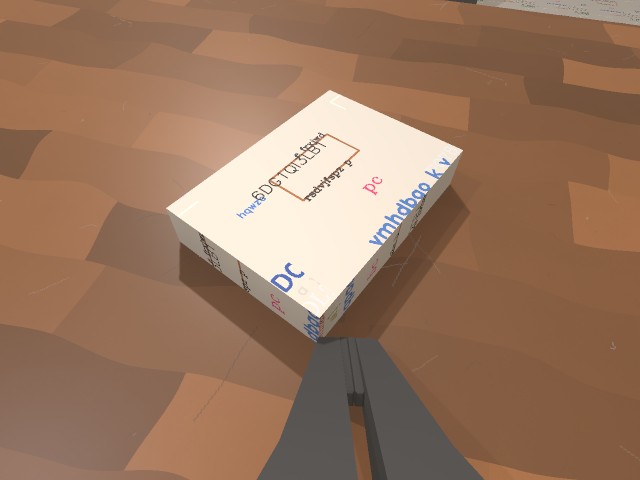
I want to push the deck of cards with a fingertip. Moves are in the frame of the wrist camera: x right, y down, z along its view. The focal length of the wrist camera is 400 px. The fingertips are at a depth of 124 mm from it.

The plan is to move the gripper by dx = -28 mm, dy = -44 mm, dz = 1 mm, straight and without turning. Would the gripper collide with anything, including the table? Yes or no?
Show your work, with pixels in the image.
Path of the gripper's tip: (346, 342) to (255, 200)
Height above the table: 7 mm to 32 mm
After 3 mm, a finger hits the deck of cards at (318, 330).
Answer: Yes

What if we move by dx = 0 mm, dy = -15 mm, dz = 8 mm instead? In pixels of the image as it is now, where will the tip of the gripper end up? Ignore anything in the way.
(345, 290)
